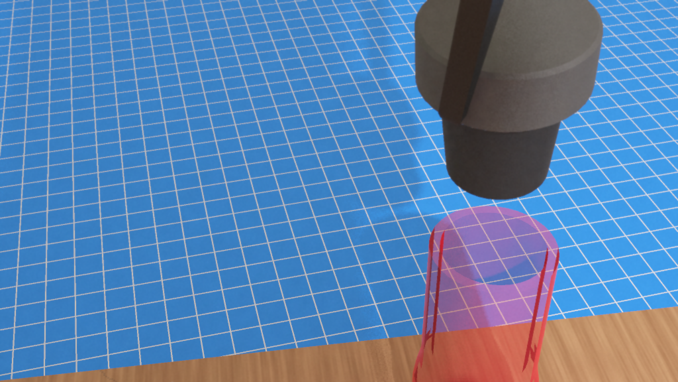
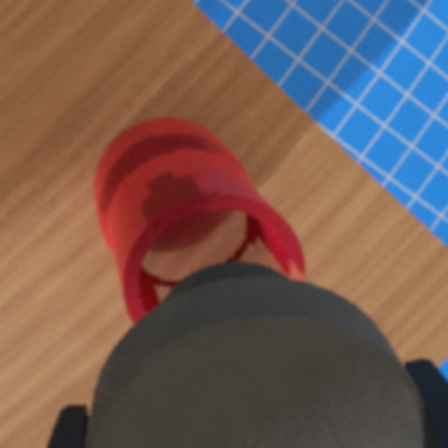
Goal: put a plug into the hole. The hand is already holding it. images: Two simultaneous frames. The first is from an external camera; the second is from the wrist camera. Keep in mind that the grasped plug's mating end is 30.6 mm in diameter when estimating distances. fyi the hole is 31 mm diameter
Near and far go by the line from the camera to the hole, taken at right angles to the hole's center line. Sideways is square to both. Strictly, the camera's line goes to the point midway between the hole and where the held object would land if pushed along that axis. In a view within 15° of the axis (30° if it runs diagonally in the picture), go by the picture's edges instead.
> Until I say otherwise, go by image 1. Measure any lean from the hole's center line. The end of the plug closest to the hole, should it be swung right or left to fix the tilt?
It should be swung left.
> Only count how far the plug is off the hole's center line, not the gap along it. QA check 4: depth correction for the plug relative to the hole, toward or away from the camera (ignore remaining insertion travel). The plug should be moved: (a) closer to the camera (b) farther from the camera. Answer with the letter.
b
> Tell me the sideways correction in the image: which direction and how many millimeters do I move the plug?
Right, 2 mm
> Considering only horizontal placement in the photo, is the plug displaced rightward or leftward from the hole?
It's displaced leftward.
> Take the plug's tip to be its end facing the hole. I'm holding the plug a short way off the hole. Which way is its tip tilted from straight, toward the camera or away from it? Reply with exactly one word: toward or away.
away
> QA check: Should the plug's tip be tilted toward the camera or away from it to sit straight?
The tip should be tilted 6° toward the camera.
